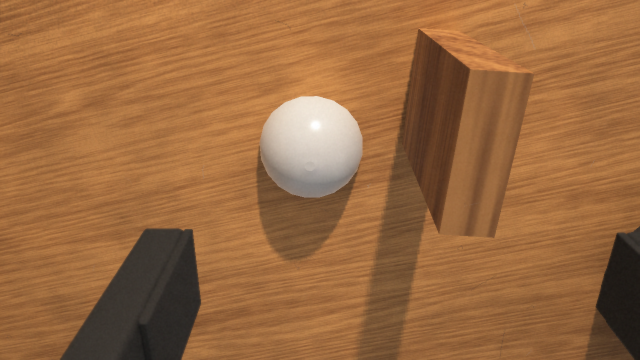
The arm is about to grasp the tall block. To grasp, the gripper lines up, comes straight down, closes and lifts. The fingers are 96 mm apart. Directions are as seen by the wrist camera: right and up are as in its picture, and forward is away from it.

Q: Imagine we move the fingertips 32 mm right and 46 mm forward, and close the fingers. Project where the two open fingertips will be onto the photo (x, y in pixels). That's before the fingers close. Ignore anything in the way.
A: (327, 243) and (621, 246)

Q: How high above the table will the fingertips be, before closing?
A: 97 mm

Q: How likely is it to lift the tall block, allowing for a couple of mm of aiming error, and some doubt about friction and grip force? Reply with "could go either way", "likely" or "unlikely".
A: unlikely
